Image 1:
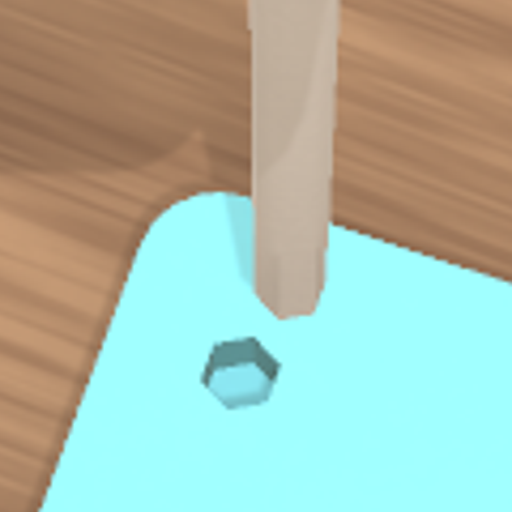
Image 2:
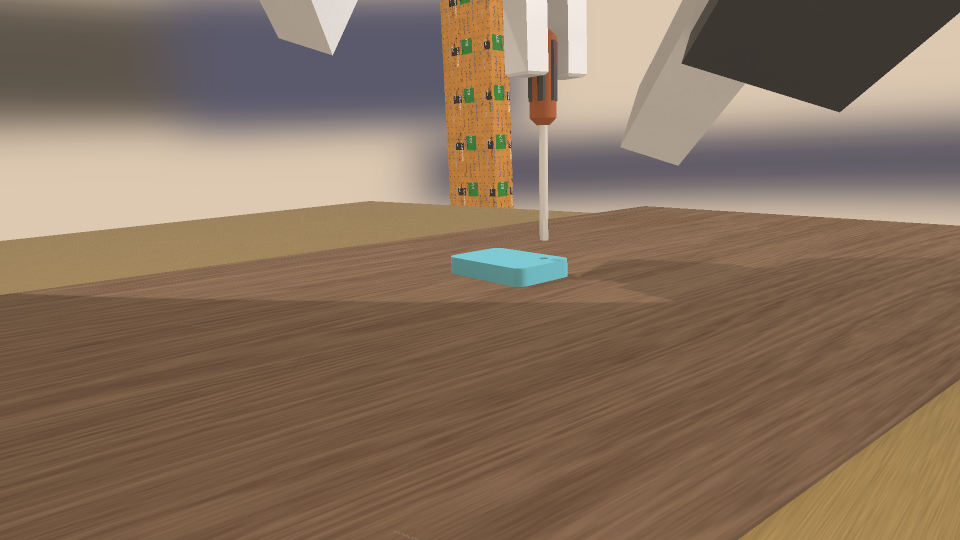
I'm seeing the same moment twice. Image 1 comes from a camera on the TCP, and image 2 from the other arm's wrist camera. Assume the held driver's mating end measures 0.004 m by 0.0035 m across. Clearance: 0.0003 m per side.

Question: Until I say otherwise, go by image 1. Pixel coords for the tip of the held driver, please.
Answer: [290, 289]
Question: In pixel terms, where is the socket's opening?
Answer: [240, 373]
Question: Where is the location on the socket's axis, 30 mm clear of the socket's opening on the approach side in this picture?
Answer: [239, 183]
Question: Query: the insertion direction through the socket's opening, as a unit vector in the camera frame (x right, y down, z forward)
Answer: [-0.01, 0.24, 0.97]
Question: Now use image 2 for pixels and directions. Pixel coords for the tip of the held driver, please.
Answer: [544, 240]
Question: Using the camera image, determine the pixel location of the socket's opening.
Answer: [543, 258]
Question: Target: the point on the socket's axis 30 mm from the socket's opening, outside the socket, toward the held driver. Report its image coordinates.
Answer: [541, 193]
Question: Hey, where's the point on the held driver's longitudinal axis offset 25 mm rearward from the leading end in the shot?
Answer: [543, 185]
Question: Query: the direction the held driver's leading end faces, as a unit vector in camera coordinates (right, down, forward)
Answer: [0.03, 0.98, 0.19]
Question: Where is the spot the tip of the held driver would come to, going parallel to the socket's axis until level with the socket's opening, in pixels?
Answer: [544, 259]
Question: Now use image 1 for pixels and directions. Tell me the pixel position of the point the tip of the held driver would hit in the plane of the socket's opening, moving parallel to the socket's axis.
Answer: [288, 341]
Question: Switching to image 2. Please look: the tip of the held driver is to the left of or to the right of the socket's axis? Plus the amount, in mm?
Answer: 1 mm right
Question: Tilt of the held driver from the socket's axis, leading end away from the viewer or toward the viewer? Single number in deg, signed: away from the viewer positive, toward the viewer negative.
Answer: 0
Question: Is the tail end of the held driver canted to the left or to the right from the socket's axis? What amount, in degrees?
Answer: 1° right
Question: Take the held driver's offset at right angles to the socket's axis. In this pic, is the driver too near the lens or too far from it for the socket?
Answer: Too near
